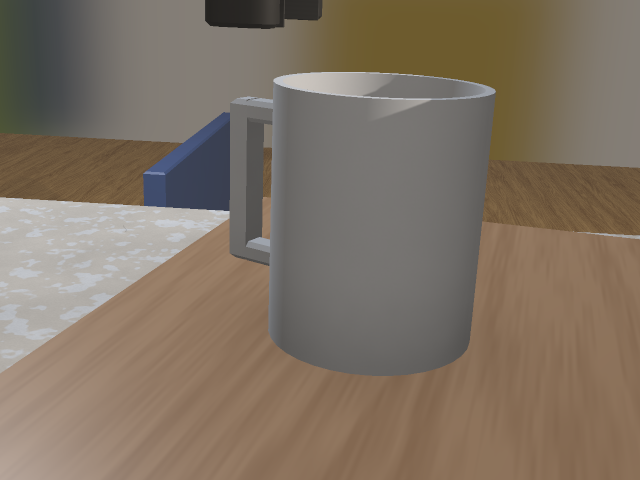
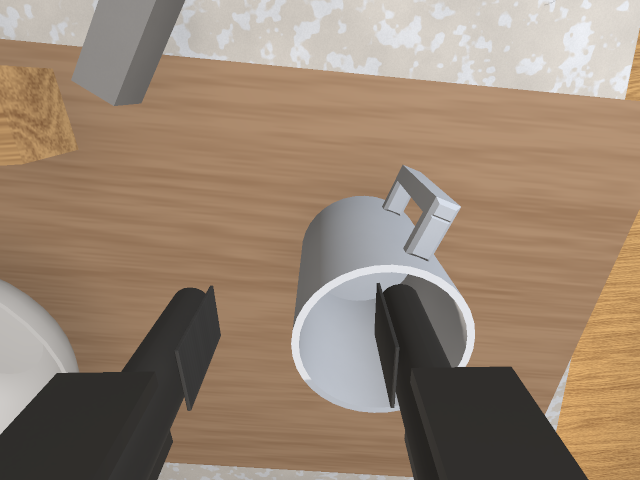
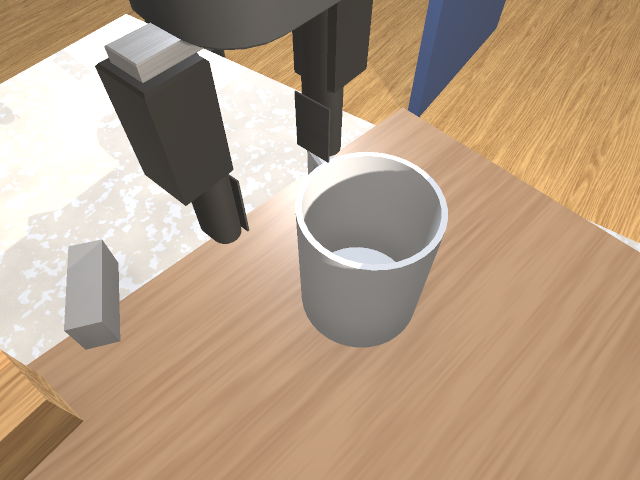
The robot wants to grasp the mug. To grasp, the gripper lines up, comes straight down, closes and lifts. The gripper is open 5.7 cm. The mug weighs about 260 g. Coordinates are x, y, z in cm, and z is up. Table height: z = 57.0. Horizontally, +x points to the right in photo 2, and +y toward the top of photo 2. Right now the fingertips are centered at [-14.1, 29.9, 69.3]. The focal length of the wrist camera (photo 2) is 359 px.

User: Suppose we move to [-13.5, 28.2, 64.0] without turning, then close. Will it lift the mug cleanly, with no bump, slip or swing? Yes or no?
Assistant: Yes
